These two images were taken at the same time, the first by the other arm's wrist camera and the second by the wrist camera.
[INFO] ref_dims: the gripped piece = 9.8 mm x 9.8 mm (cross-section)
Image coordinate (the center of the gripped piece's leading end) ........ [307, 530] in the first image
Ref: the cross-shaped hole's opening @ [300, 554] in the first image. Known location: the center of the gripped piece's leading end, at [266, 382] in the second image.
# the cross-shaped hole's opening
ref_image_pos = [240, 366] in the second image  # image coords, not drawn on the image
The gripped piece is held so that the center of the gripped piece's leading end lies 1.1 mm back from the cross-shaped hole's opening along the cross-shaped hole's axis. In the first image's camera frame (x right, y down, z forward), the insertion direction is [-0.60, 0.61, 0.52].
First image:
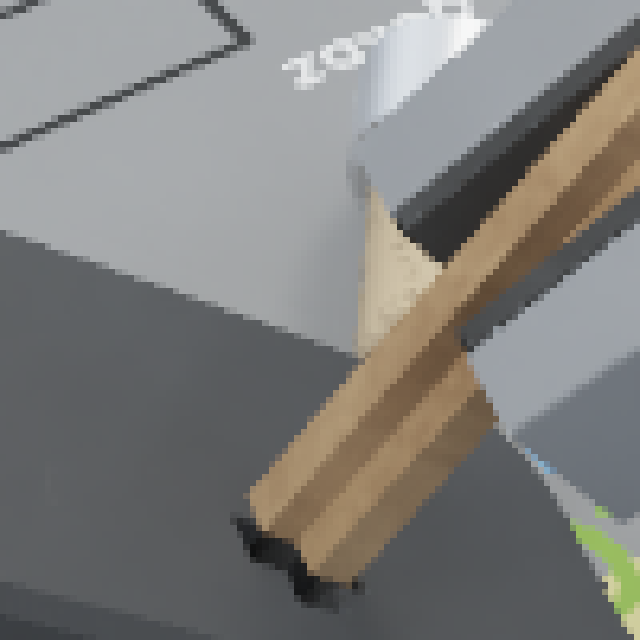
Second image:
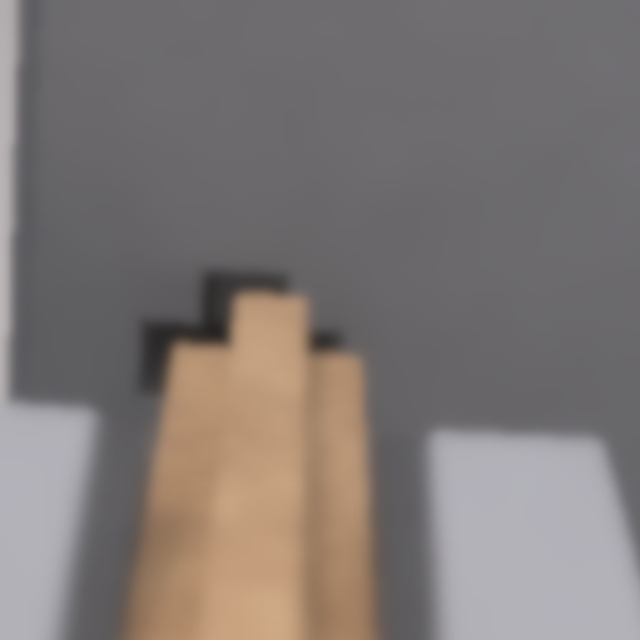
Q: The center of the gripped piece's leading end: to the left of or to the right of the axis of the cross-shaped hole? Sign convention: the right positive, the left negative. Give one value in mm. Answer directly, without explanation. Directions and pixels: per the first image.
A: -0.7

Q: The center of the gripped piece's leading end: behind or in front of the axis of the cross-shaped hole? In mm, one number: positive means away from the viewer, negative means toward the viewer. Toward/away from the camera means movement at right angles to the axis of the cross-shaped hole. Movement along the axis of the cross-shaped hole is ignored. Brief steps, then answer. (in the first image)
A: The first image: tip at [307, 530], cross-shaped hole at [300, 554]
The second image: tip at [266, 382], cross-shaped hole at [240, 366]
Let g be the gap along the axis, d the offset away from the first image's camera, and s the offset to the right in the first image
s ≈ -0.7 mm
In the first image it looks 1.6 mm out along the axis: 0.89 g + 0.46 d = 1.6
In the second image it looks 1.5 mm across the axis (right is positive): 0.73 d - 0.68 s = 1.5
Solving: g = 1.1 mm, d = 1.4 mm
Final answer: 1.4
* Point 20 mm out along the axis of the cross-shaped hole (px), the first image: [476, 354]
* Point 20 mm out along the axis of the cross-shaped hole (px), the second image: [224, 526]
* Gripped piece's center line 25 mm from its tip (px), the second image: [252, 602]
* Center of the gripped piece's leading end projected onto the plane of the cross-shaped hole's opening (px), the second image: [266, 374]
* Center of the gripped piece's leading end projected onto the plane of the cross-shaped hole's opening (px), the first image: [298, 540]

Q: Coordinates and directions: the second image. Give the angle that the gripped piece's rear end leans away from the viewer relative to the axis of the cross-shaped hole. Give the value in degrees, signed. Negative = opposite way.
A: 0

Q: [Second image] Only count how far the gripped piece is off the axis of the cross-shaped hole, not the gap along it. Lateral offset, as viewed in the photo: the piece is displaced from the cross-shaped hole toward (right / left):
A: Right

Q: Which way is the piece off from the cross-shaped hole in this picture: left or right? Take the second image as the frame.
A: right
